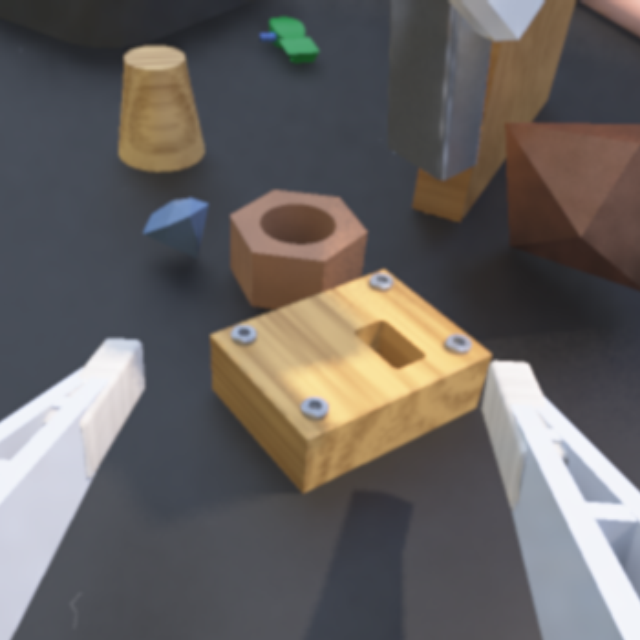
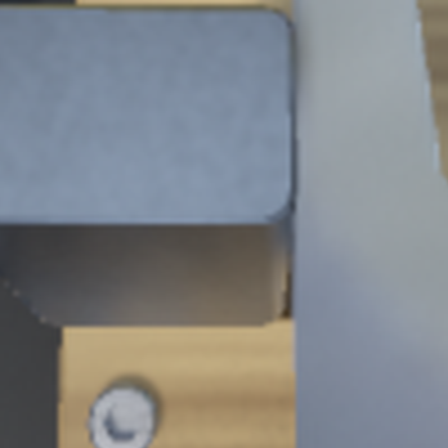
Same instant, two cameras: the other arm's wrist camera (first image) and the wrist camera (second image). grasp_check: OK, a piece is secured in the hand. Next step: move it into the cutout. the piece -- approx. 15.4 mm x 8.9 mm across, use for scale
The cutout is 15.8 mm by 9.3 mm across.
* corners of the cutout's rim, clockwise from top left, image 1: (351, 331), (383, 318), (428, 356), (396, 371)
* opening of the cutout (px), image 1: (389, 343)

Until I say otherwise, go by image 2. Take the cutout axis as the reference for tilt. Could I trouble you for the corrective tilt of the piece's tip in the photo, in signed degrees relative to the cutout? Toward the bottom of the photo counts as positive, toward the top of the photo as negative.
-8°
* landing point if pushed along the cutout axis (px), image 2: (190, 238)
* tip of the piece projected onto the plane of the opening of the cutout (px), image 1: (393, 355)

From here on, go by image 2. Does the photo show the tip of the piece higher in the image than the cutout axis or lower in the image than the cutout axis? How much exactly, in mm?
1.7 mm higher

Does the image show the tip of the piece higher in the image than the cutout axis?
yes

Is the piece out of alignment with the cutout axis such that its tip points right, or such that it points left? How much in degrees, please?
0 degrees
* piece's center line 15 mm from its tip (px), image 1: (437, 71)
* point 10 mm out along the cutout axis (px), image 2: (228, 262)
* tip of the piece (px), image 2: (161, 248)
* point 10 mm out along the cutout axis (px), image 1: (396, 307)
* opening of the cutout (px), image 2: (231, 259)
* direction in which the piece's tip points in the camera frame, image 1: [0.09, 0.63, 0.77]
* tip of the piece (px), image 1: (431, 155)
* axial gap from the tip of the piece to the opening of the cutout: 46.1 mm
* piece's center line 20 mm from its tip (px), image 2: (143, 196)

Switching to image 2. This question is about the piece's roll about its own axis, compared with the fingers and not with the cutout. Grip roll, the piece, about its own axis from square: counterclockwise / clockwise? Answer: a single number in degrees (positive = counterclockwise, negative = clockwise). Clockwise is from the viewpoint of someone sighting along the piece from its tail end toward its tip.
0

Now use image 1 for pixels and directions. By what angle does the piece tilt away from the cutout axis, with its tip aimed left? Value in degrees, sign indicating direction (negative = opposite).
-6

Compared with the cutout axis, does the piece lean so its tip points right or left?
right

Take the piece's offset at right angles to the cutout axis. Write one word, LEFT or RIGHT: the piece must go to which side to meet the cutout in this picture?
LEFT

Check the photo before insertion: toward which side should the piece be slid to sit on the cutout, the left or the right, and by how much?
The left, 1.4 mm
